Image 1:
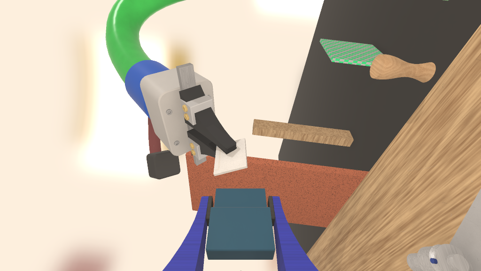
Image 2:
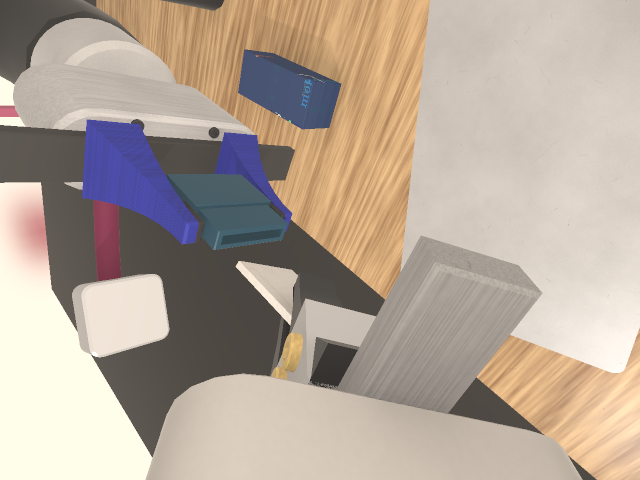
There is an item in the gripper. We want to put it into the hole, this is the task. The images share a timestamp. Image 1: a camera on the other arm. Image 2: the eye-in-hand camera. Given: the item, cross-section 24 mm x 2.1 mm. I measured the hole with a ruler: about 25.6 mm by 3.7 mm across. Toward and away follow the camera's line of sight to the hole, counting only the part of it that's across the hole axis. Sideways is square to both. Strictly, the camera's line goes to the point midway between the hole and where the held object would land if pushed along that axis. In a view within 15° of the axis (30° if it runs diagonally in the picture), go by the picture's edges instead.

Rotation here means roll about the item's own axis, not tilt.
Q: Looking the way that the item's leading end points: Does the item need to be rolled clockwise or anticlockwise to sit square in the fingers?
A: anticlockwise
